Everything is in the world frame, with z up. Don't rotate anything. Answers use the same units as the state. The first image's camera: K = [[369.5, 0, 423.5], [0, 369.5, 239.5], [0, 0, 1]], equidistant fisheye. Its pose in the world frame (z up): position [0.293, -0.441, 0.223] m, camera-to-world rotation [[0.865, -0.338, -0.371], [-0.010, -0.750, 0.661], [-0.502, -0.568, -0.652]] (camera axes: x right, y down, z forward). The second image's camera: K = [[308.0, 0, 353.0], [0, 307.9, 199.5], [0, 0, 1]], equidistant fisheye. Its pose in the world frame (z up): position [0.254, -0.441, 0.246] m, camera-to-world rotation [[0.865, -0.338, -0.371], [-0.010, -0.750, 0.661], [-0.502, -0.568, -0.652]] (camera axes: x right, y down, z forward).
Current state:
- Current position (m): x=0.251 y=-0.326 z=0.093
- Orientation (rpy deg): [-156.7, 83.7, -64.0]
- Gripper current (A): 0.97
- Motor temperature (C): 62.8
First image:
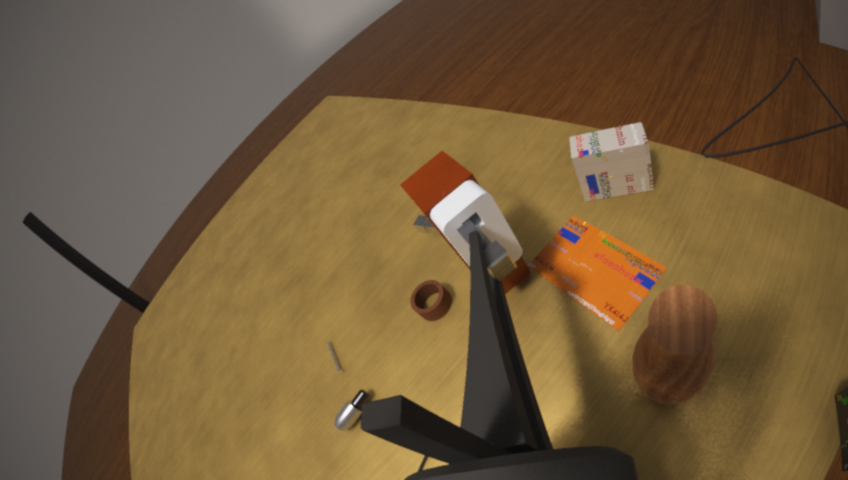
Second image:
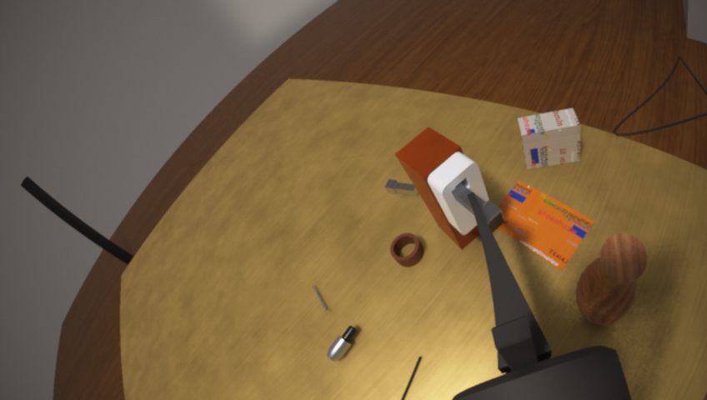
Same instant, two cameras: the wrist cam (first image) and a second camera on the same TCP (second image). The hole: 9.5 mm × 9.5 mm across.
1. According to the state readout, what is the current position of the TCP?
x=0.251 y=-0.326 z=0.093

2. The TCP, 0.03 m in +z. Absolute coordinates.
x=0.251 y=-0.326 z=0.123
